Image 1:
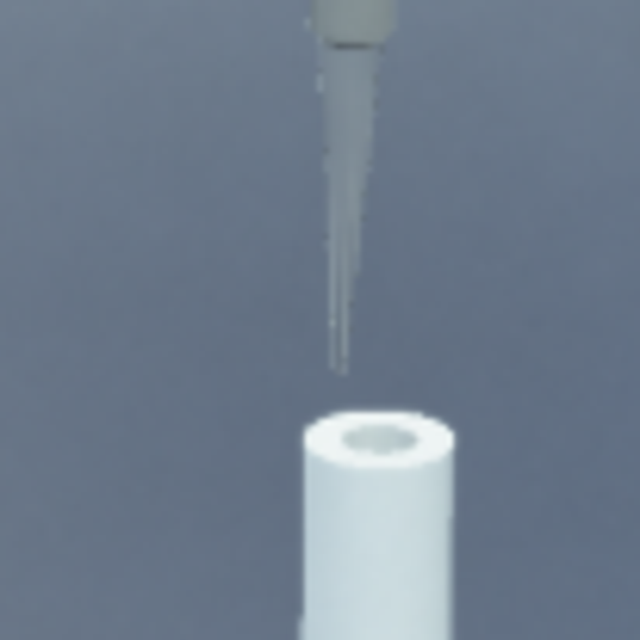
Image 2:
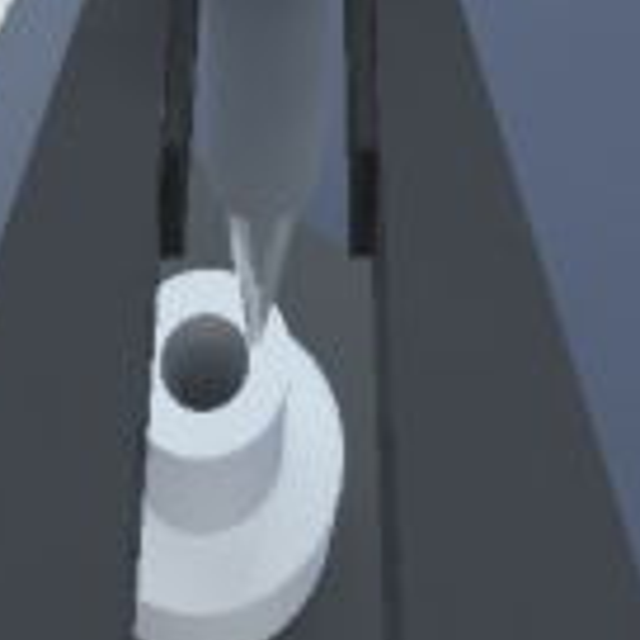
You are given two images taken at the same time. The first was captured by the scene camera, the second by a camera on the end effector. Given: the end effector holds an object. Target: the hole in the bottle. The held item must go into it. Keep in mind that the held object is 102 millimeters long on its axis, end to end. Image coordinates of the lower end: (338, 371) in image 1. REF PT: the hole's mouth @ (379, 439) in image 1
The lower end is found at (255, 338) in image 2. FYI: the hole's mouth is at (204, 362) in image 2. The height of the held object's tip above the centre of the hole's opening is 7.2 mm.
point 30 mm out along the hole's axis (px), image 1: (384, 135)
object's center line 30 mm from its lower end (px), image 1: (349, 74)
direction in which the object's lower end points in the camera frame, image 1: [-0.01, 0.89, 0.45]
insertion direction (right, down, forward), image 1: [0.01, 0.93, 0.37]
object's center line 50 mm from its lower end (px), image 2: (267, 67)
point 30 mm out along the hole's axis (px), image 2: (202, 261)
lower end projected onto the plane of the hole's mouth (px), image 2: (254, 360)
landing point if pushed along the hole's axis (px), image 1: (337, 442)
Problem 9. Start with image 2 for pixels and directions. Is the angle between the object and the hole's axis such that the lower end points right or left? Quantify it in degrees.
0 degrees
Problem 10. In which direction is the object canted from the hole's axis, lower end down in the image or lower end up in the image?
down
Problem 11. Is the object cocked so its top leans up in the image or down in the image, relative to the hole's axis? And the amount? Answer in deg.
up, 5 degrees
